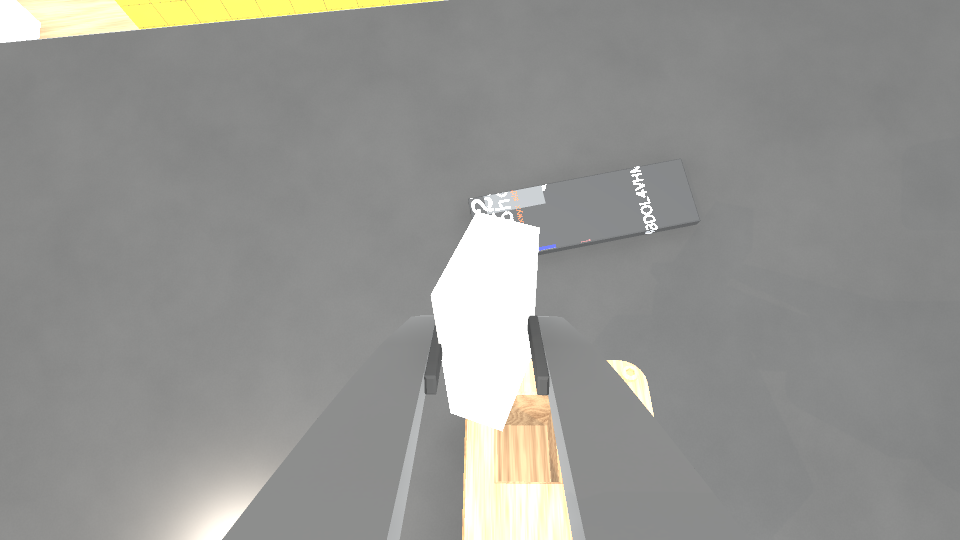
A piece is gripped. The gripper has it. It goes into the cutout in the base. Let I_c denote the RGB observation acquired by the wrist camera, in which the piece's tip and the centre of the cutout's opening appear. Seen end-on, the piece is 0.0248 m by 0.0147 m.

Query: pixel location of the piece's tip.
[492, 382]
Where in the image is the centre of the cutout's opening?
[526, 434]
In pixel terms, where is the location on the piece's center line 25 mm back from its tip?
[490, 332]
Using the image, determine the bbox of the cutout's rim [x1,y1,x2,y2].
[496, 393, 559, 480]
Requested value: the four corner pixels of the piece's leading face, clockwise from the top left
[484, 339], [532, 354], [502, 431], [450, 412]
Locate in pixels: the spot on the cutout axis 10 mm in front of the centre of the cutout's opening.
[528, 420]
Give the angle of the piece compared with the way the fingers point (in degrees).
58 degrees
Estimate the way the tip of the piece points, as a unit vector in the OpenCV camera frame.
[0.04, 0.63, 0.77]
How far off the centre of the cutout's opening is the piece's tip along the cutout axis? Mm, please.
27.6 mm
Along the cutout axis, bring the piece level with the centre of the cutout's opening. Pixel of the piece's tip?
[491, 426]
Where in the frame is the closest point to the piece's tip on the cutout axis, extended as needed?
[531, 391]
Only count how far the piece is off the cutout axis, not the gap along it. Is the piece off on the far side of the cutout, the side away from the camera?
Yes
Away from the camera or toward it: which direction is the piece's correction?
Toward the camera.
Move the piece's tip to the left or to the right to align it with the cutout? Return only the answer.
Right
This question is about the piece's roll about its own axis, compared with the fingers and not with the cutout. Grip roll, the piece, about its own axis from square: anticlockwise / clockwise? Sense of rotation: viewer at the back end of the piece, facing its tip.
Clockwise
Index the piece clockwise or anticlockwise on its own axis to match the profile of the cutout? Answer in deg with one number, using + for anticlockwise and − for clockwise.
21
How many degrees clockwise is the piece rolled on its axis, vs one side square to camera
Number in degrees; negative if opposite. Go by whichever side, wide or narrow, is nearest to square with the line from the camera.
23
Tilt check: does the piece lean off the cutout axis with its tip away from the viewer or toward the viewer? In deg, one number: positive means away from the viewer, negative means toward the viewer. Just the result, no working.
0
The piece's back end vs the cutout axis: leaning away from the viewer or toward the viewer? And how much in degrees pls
0 degrees
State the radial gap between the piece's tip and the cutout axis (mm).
11.0 mm
